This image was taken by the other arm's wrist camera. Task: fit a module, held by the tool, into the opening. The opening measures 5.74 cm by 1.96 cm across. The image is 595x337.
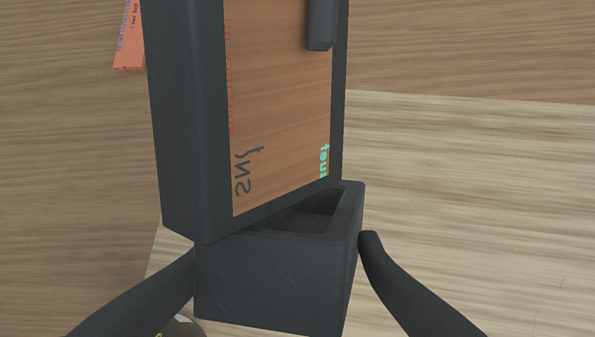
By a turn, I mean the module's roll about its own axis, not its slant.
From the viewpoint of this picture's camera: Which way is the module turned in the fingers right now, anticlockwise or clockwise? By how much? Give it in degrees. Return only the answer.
clockwise, 28 degrees

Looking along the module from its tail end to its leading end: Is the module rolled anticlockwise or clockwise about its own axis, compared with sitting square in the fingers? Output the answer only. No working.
clockwise

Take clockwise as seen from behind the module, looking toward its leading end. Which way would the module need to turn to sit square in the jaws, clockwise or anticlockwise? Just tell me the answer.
anticlockwise

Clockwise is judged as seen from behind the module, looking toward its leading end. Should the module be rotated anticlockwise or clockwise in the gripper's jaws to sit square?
anticlockwise
